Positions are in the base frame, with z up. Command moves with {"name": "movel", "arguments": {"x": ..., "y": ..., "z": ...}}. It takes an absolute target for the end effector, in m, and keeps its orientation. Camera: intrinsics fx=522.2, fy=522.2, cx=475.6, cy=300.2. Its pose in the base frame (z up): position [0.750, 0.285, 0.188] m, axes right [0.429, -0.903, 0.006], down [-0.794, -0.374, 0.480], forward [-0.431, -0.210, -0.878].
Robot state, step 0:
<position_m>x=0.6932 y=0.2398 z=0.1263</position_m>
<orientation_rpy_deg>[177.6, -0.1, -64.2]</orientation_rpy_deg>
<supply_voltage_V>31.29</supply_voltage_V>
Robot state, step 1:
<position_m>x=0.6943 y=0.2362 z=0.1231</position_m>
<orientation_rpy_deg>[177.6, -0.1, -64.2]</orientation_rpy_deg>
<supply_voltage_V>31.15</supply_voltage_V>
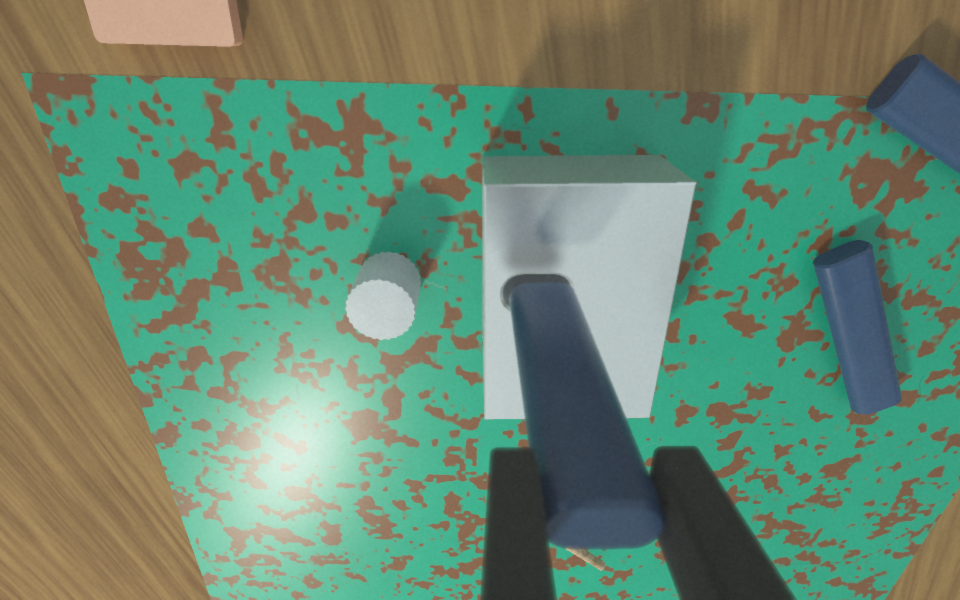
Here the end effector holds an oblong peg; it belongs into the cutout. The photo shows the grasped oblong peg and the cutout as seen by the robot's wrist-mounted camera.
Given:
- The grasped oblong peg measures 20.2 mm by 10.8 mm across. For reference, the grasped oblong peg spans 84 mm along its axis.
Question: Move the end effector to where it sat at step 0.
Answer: {"name": "movel", "arguments": {"x": 0.6932, "y": 0.2398, "z": 0.1263}}
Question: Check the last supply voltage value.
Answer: 31.15 V
